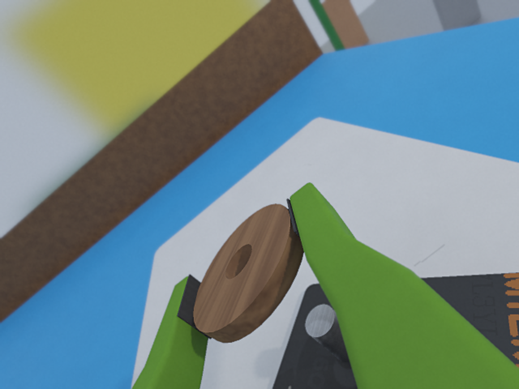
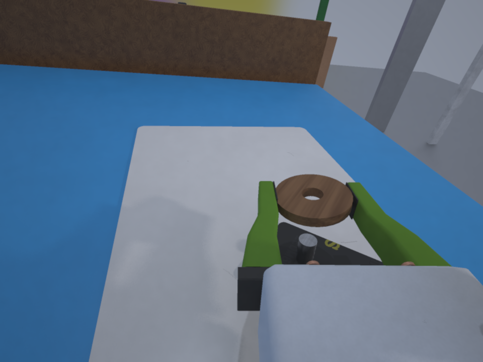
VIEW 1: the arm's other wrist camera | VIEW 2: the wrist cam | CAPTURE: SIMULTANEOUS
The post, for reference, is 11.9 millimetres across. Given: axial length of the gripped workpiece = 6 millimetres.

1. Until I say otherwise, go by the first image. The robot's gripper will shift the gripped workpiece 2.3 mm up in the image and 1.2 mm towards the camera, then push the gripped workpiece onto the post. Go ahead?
Not yet. Tilt the gripped workpiece's rear end 5° up in the image and 3° towards the camera, pivoting on its leading end. Then make that move, and slide it straight on.
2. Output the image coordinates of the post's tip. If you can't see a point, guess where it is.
(319, 320)
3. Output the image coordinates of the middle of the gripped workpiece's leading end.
(253, 272)
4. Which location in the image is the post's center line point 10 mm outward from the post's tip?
(301, 304)
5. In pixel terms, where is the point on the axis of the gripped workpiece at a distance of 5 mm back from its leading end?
(241, 263)
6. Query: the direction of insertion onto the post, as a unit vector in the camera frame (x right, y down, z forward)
[0.67, 0.67, 0.32]
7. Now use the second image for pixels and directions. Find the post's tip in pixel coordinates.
(308, 239)
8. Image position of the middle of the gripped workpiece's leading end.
(311, 202)
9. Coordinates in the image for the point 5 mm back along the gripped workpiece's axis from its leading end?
(312, 195)
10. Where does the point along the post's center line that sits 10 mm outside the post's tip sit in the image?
(310, 228)
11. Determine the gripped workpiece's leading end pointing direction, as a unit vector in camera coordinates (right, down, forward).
[0.08, 0.84, 0.53]
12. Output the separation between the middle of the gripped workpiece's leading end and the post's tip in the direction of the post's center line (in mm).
30.9 mm
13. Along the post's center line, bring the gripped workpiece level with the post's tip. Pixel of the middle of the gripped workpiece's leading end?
(304, 239)
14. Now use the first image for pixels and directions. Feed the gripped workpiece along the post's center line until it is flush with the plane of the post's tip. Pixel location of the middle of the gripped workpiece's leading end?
(313, 323)
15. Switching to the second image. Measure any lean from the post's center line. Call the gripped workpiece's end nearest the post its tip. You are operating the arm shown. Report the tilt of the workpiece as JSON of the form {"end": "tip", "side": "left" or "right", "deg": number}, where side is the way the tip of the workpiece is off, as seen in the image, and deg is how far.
{"end": "tip", "side": "right", "deg": 5}
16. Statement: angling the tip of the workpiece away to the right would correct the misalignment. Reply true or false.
false
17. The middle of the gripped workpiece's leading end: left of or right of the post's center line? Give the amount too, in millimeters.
Left, 2.5 mm
